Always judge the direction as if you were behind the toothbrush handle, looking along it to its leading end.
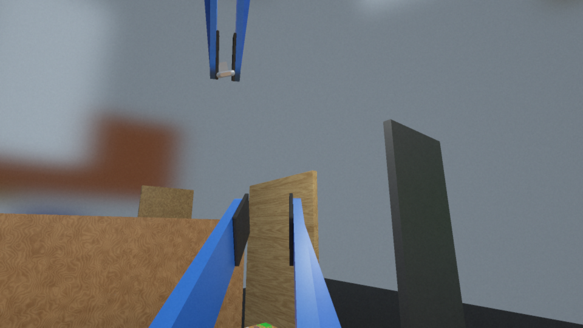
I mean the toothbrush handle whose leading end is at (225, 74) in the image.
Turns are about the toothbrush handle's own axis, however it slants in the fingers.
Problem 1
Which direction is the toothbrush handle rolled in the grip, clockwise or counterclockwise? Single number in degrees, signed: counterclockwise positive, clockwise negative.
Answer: -15
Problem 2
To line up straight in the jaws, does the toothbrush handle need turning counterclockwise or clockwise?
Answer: Counterclockwise
